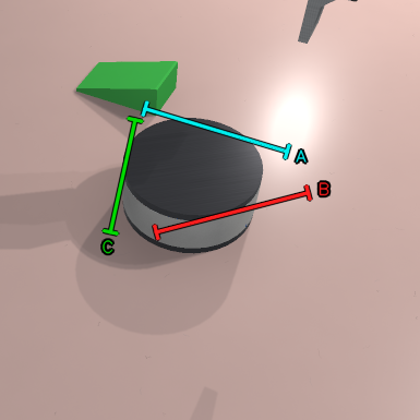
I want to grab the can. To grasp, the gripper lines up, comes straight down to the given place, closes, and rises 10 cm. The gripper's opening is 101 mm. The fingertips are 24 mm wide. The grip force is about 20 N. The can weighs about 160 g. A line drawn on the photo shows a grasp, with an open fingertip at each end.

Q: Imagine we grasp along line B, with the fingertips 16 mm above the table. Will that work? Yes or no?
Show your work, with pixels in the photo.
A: Open fingertips: (156, 232) and (308, 192)
Way in: a finger hits the can at (150, 197).
Answer: No
